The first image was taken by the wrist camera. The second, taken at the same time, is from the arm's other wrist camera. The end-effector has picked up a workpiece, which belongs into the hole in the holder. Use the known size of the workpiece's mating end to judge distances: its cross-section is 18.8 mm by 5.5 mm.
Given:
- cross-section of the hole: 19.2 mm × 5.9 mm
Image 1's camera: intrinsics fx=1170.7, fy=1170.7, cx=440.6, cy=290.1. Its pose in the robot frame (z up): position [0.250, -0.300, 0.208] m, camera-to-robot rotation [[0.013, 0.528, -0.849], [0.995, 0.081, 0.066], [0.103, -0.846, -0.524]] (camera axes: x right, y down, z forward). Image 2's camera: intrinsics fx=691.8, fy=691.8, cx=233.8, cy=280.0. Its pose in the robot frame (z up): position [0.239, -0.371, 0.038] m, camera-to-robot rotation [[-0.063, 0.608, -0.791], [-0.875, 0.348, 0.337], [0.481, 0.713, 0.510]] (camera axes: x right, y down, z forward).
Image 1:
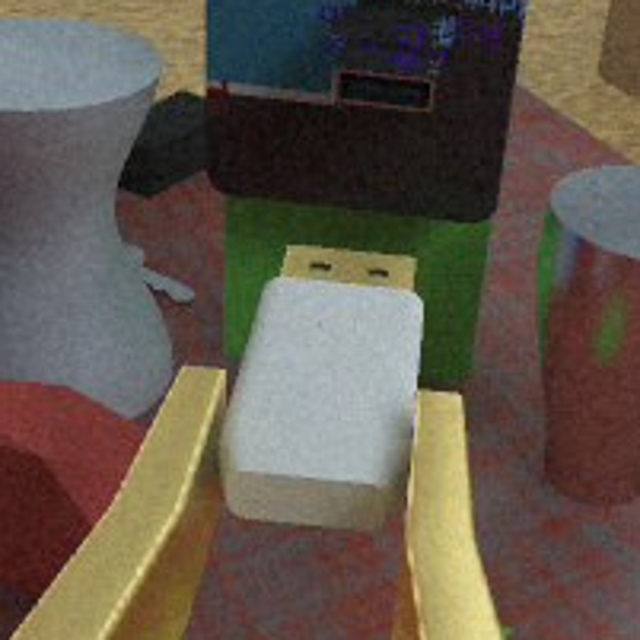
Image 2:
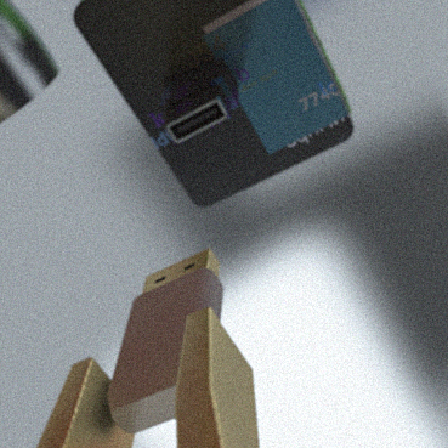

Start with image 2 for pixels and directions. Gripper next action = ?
Tilt the workpiece's tail end 2 degrees right, pivoting on its tip. Move the workpiece 1.0 mm left and 5.5 mm closer to the camera. Then slide it straight in.
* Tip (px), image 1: (351, 265)
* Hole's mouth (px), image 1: (383, 90)
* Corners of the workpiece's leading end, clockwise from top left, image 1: (288, 243), (416, 256), (413, 287), (287, 274)
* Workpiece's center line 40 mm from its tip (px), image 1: (317, 446)
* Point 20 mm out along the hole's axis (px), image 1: (374, 129)
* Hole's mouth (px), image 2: (196, 121)
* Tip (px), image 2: (182, 270)
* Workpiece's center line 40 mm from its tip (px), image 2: (162, 377)
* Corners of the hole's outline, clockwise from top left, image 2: (168, 127), (217, 101), (225, 116), (177, 141)
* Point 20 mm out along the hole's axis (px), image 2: (193, 146)
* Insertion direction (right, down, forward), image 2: [0.00, -0.58, 0.81]
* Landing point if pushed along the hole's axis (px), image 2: (198, 136)
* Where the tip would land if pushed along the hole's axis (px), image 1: (397, 69)

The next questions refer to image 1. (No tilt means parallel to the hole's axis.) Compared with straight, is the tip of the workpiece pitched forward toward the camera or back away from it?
The tip is pitched forward toward the camera.

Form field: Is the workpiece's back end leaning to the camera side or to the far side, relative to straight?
The back end leans 2° to the far side.

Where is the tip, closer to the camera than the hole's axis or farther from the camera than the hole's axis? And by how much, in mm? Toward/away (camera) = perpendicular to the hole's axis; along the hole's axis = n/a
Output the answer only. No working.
Closer, 5.3 mm

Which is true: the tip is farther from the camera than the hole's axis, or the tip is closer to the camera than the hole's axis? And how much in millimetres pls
Closer, 5.3 mm

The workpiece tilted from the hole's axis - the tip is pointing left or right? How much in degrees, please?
Left, 1 degree
